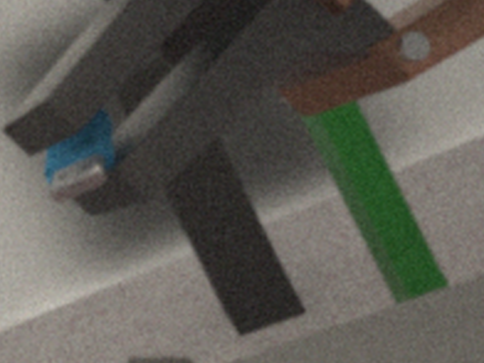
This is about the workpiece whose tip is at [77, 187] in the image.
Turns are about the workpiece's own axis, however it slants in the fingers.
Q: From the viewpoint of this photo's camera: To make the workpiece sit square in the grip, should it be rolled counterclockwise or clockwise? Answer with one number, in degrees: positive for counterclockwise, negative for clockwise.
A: +16
